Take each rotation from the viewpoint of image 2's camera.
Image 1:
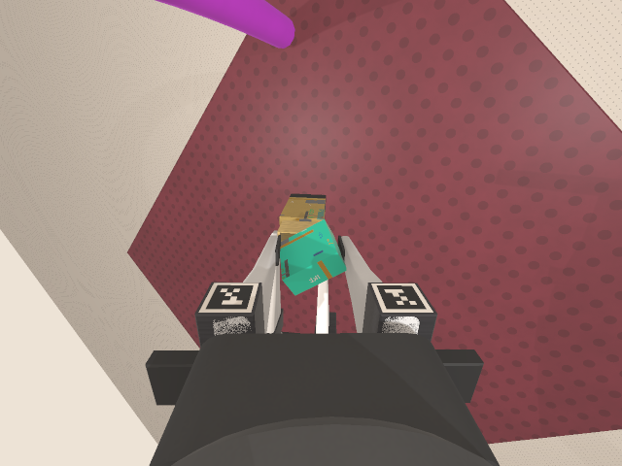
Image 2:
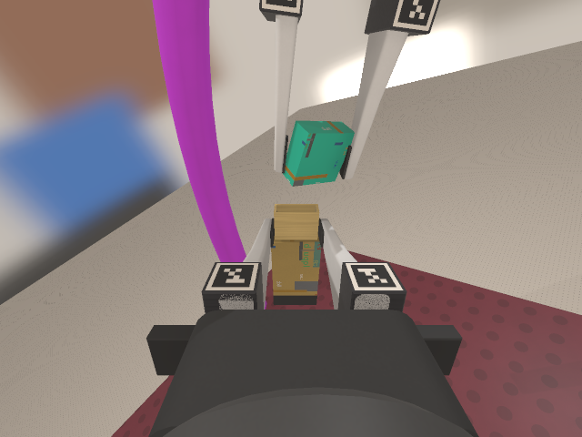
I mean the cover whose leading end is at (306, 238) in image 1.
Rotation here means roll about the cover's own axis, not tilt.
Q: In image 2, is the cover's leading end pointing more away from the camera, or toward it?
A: away

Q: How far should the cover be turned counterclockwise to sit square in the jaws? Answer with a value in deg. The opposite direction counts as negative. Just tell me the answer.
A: -29
